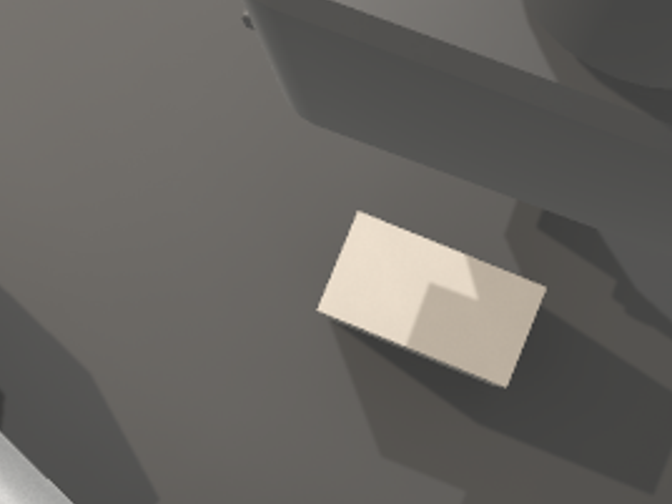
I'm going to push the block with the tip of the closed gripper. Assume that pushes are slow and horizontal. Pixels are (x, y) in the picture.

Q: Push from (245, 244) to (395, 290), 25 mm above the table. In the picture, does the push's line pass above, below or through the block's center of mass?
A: Through it

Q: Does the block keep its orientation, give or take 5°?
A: Yes
